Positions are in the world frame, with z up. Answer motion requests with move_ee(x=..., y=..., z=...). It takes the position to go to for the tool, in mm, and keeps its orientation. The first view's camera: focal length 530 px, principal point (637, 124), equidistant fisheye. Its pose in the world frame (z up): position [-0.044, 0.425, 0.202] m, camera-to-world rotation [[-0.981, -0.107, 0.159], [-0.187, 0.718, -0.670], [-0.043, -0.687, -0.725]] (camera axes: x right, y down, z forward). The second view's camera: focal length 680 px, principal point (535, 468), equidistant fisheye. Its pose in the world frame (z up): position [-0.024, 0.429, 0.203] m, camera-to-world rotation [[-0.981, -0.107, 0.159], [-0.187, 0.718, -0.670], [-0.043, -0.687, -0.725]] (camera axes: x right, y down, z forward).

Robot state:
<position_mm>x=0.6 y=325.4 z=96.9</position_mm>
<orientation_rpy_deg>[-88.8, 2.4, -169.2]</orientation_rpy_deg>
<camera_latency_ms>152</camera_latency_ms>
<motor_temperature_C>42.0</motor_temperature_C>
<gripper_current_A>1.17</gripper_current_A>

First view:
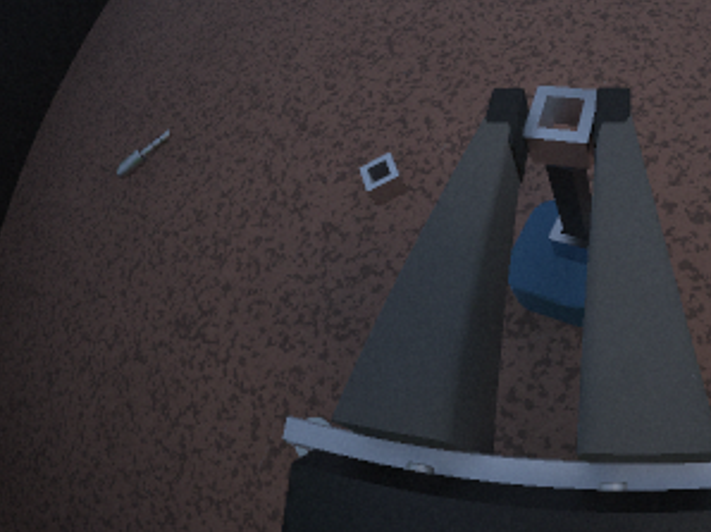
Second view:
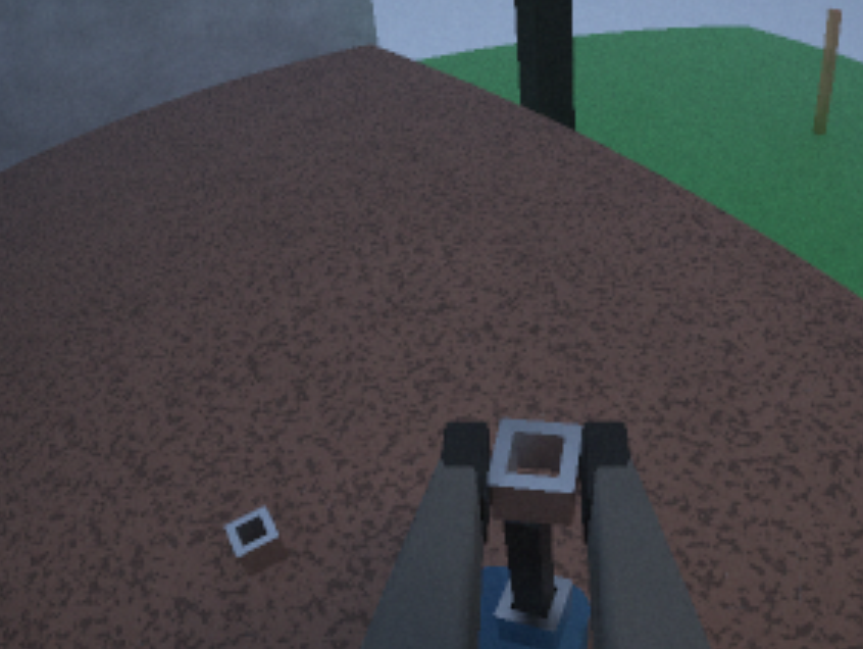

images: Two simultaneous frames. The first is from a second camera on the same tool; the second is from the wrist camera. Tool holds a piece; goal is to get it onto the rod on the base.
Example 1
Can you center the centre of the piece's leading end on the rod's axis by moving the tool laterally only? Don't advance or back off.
move_ee(x=4.2, y=323.1, z=96.9)

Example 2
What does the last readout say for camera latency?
152 ms

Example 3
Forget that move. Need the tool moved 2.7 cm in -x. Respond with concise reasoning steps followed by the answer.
Now at x=0.6 y=325.4 z=96.9
Move by x=-27.0 y=0.0 z=0.0
x: 0.6 - 27.0 = -26.4
y: 325.4 + 0.0 = 325.4
z: 96.9 + 0.0 = 96.9
=> move_ee(x=-26.4, y=325.4, z=96.9)
